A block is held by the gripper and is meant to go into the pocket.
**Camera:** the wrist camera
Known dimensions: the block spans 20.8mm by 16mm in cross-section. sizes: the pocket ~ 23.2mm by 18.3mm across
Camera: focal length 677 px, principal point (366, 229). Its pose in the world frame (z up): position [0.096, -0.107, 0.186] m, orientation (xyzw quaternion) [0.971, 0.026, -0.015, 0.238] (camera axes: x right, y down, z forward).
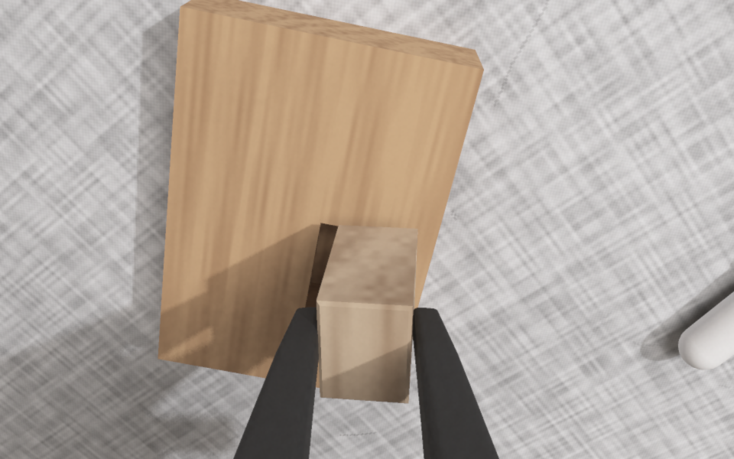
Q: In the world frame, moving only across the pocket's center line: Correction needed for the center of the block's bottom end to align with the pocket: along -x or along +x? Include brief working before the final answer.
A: Move right ≈ -5.4 mm, along [1.00, -0.03, 0.00]
Move farther from the camera ≈ 6.9 mm, along [-0.03, -1.00, 0.00]
x: -5.4 × 1.0 + 6.9 × -0.03 = -5.6 mm
Answer: -x

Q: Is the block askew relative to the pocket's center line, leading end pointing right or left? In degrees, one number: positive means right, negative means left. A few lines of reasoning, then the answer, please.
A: Leading end at (377, 269)
20 mm back along its center line: (368, 325)
If it were straight, that would be at (374, 325)
The difference has a component of 6.0 px left
At about 5.45 px/mm, that's 6.0 / 5.45 = 1.1 mm
Its tail end leans asin(1.1 / 20) = 3° that way, so its leading end points right
Answer: 3

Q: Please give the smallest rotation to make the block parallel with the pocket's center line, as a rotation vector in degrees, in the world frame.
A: [0, 3, 0]

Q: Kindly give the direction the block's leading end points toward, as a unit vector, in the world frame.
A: [0.05, 0.00, -1.00]

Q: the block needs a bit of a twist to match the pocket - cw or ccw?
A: cw

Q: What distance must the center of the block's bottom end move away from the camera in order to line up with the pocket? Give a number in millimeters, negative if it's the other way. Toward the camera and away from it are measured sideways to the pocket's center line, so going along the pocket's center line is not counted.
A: 6.9

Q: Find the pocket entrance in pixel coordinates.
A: (352, 275)

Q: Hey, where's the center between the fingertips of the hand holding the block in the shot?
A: (366, 320)

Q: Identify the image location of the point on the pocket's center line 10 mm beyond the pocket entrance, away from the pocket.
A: (349, 300)

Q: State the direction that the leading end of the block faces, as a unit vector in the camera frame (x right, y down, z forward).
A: [0.10, -0.46, 0.88]

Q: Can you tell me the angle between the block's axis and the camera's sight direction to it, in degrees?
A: 31

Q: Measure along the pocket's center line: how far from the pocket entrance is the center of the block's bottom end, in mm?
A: 8.0 mm

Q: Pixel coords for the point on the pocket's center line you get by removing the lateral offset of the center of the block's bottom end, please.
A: (350, 294)

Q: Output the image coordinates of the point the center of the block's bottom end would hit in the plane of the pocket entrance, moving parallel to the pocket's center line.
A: (378, 250)

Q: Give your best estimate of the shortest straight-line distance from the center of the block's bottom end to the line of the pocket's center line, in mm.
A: 8.7
